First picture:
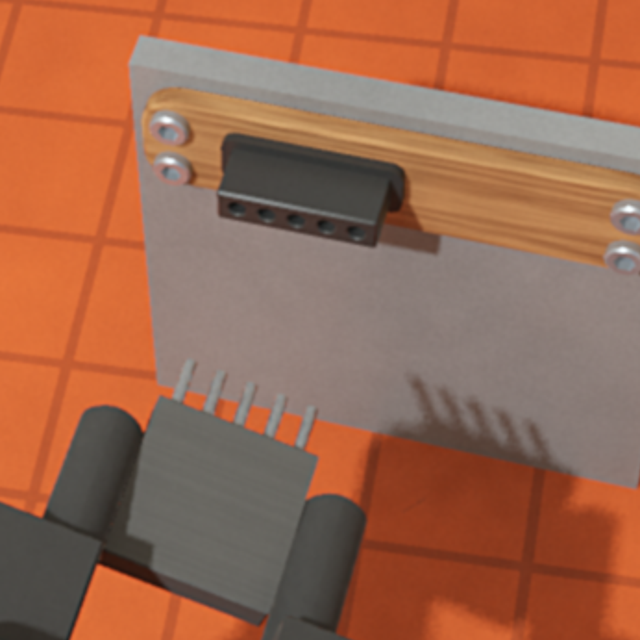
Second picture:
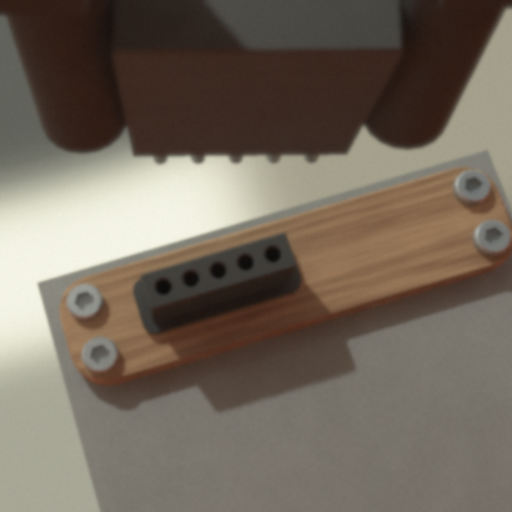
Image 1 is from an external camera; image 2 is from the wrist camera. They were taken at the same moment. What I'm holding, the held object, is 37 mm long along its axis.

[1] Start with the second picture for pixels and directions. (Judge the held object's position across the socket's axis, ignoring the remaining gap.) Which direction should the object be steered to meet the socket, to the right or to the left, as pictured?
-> It should be steered to the left.

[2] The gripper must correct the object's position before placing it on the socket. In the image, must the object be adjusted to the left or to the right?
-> To the left

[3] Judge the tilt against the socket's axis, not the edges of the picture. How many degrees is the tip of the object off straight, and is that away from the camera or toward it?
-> 4.5°, away from the camera

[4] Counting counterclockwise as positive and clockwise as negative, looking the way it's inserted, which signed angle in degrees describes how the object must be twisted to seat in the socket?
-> 16.6°

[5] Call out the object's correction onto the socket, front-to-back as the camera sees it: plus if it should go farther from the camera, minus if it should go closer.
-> -5.3 mm
